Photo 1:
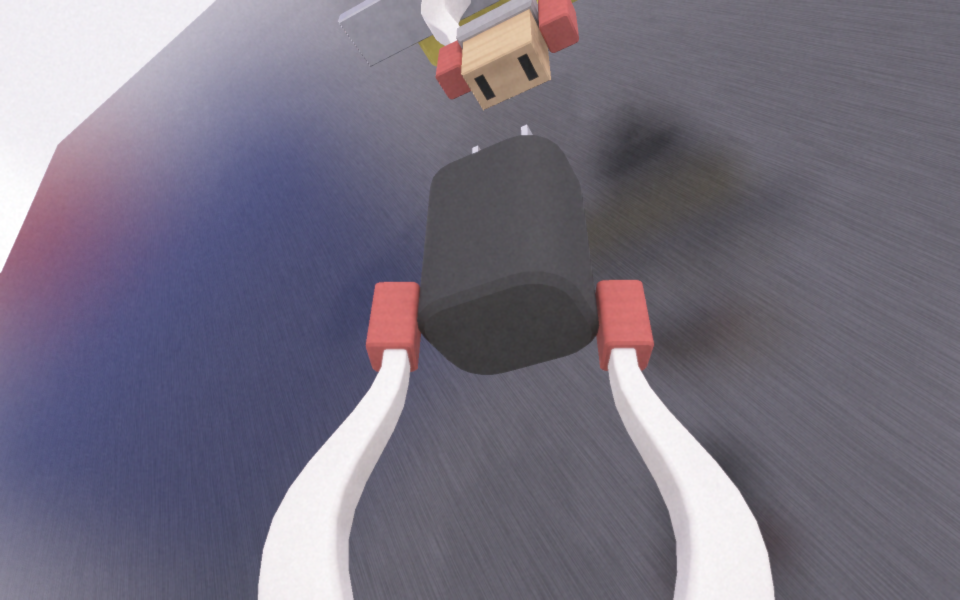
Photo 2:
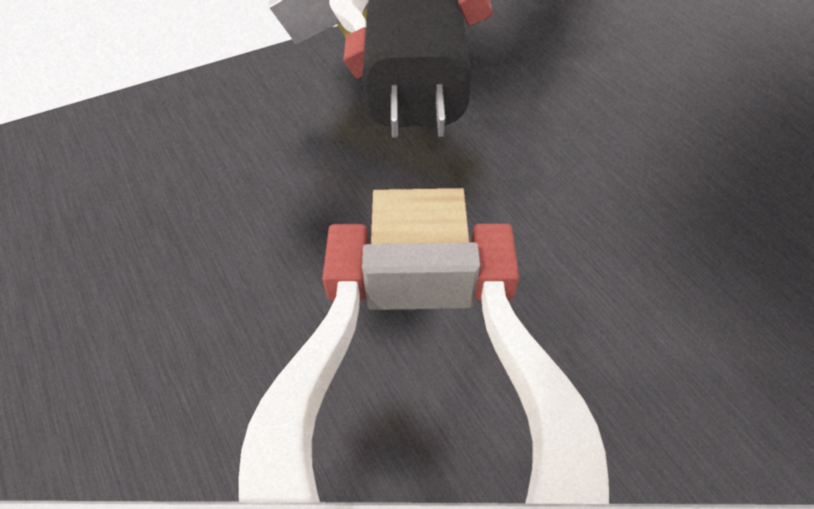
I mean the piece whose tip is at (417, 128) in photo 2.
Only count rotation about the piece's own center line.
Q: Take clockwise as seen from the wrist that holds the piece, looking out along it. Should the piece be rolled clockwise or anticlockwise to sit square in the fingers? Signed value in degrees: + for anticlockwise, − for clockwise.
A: -26
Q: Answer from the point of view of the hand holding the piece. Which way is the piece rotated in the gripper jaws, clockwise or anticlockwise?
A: anticlockwise
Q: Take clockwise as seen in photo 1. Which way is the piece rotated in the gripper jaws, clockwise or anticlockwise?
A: anticlockwise
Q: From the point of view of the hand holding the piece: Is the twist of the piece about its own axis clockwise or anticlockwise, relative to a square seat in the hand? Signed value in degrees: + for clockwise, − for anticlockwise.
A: -26
